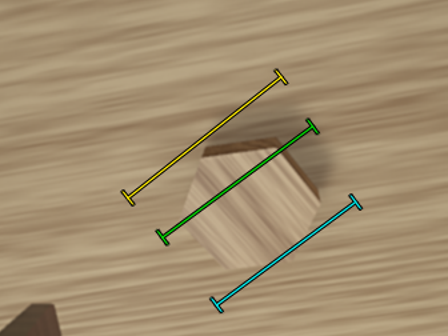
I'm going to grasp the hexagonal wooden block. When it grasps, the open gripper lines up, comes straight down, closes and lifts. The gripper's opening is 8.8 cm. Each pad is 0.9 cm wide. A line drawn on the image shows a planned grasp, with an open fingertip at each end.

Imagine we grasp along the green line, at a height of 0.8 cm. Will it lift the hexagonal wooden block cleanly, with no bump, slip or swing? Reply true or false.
true
